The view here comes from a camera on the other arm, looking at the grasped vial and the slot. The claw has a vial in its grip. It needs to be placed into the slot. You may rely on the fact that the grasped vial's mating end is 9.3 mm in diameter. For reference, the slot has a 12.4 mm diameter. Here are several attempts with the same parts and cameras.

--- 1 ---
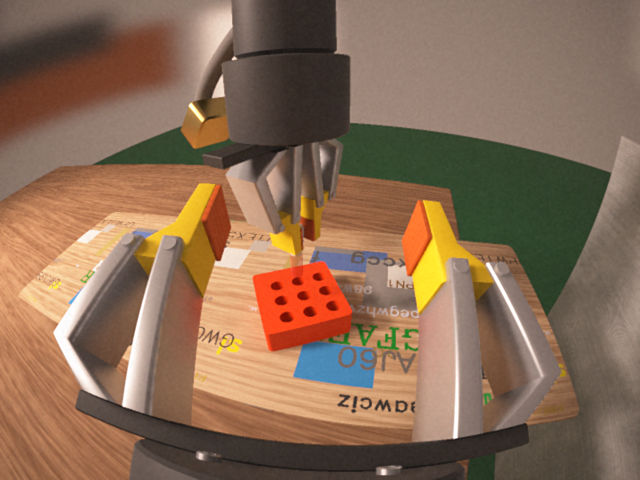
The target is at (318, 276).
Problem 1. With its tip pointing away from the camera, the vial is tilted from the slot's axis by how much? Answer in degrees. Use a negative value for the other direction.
+5
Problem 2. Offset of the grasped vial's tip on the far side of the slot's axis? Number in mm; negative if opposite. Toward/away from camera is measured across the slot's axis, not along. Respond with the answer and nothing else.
-28.8
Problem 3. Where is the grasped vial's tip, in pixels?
(297, 274)

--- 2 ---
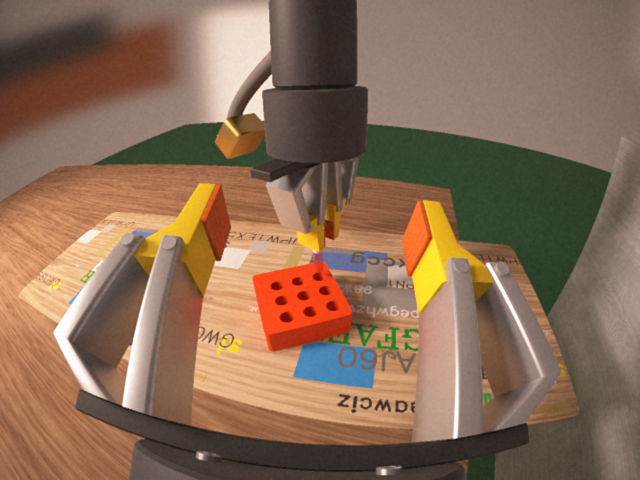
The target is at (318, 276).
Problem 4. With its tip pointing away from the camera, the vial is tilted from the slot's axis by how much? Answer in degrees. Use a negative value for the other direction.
0
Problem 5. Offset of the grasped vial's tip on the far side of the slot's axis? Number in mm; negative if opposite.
0.0
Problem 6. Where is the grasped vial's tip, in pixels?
(318, 270)
